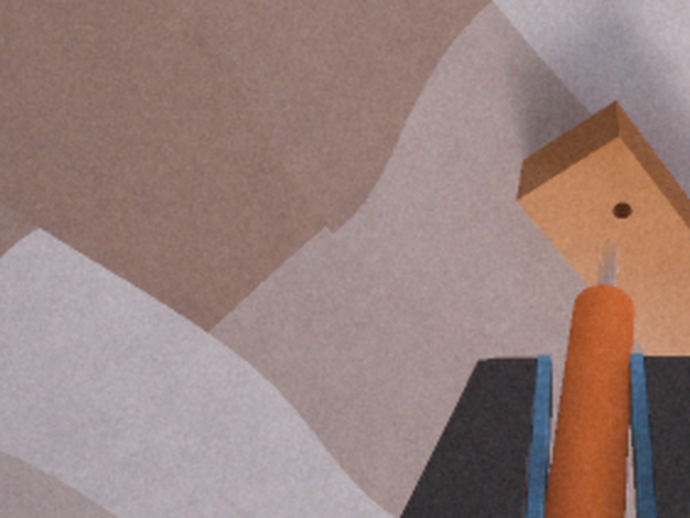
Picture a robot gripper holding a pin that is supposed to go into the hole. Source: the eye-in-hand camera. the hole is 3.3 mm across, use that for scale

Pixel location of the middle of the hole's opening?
[622, 210]
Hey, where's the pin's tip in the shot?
[610, 236]
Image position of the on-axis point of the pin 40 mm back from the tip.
[591, 440]
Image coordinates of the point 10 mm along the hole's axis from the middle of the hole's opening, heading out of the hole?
[624, 243]
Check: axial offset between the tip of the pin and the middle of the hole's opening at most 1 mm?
No
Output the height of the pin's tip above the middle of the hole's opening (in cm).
0.9 cm
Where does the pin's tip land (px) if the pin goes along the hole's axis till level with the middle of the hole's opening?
[609, 208]
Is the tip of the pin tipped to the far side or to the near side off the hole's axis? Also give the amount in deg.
Near side, 4°
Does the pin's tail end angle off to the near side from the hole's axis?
No
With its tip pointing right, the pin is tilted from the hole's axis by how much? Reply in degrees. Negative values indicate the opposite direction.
5
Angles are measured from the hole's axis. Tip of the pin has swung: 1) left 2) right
2
